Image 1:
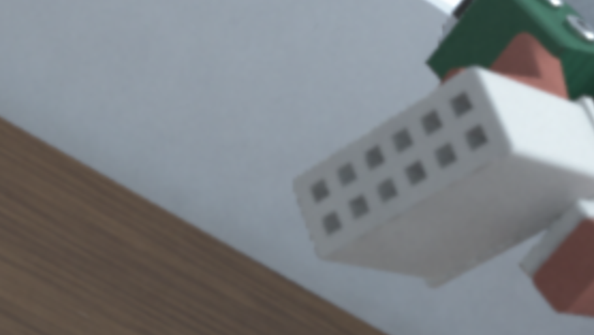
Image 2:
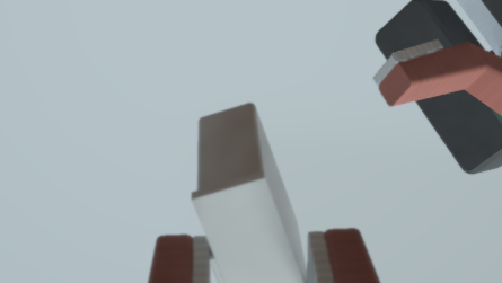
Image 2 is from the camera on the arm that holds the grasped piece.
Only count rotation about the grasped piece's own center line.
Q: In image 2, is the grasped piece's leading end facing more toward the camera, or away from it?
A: away
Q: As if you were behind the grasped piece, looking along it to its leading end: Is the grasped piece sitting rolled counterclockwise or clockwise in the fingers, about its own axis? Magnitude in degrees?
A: counterclockwise, 17 degrees
